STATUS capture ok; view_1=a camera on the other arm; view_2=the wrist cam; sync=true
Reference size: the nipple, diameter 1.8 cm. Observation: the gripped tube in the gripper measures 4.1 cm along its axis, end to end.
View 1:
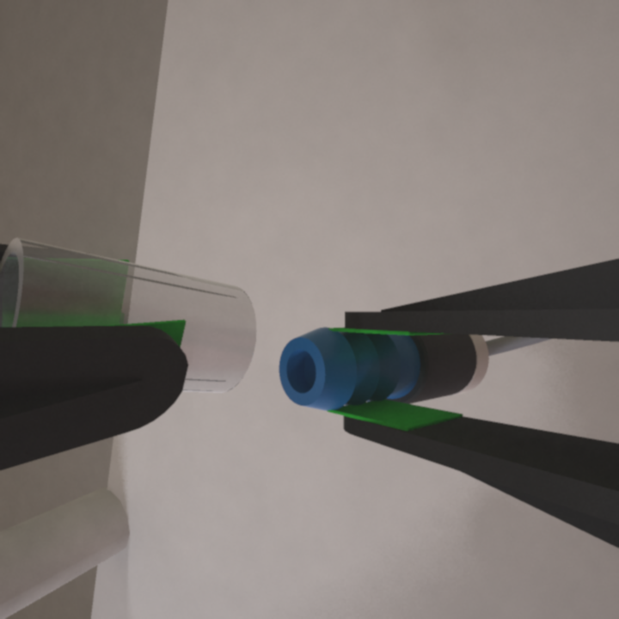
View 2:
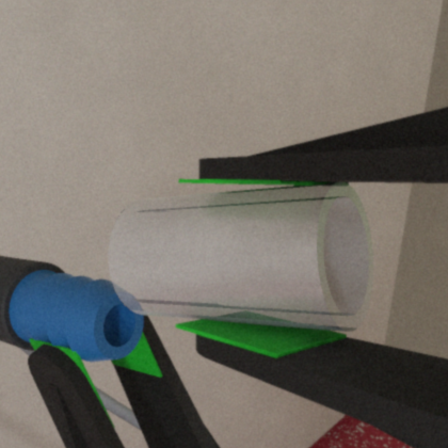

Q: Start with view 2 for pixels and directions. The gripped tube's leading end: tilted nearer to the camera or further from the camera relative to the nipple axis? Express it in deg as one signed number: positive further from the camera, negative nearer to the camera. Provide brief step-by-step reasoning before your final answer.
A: Leading end at [146, 255]
30 mm back along its center line: [284, 255]
If it were straight, that would be at [274, 269]
The difference has a component of 10.0 px further from the camera
At about 3.48 px/mm, that's 10.0 / 3.48 = 2.9 mm
Its back end leans asin(2.9 / 30) = 6° that way, so its leading end points nearer to the camera
Final answer: -6

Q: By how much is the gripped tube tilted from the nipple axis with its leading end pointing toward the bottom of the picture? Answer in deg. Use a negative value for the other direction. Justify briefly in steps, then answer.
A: Leading end at [146, 255]
30 mm back along its center line: [284, 255]
If it were straight, that would be at [274, 269]
The difference has a component of 16.5 px toward the top of the picture
At about 6.09 px/mm, that's 16.5 / 6.09 = 2.7 mm
Its back end leans asin(2.7 / 30) = 5° that way, so its leading end points toward the bottom of the picture
Final answer: 5

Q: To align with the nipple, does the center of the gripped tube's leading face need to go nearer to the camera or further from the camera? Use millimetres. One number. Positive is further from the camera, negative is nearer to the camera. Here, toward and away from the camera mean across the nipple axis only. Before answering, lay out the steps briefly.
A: View 2: leading end at [146, 255], nipple at [119, 325]
View 1: leading end at [224, 338], nipple at [300, 371]
Let g be the gap along the axis, d the offset away from view 2's camera, and s the offset downward in view 2
s ≈ -14.7 mm
In view 2 it looks 2.1 mm out along the axis: 0.68 g + 0.73 d + 0.06 s = 2.1
In view 1 it looks 15.5 mm out along the axis: 0.74 g - 0.52 d - 0.42 s = 15.5
Solving: g = 9.4 mm, d = -4.6 mm
Final answer: 4.6

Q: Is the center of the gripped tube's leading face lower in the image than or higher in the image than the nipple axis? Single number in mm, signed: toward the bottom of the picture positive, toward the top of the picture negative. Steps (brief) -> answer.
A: Leading end at [146, 255], nipple at [119, 325]
Gap along the axis ≈ 9.4 mm
Pushed straight on, it lands at [116, 252]
Its miss has a component of 70.7 px toward the top of the picture
Scale that way ≈ 4.81 px/mm
Offset = 70.7 / 4.81 = 14.7 mm
Final answer: -14.7

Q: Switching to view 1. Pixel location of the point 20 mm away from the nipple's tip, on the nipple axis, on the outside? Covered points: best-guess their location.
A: [216, 379]

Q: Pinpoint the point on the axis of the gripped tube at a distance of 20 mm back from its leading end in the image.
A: [132, 326]

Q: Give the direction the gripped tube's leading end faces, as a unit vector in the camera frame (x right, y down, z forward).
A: [0.72, 0.15, 0.68]

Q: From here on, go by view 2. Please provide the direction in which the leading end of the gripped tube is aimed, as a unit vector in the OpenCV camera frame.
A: [-0.76, 0.10, 0.64]

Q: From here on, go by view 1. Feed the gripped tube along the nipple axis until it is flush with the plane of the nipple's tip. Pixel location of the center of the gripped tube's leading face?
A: [259, 337]

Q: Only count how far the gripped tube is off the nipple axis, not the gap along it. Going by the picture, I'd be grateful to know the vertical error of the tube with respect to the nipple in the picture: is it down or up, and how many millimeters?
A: Up, 7.9 mm

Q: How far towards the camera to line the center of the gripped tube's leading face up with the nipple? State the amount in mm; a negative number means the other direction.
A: 13.2
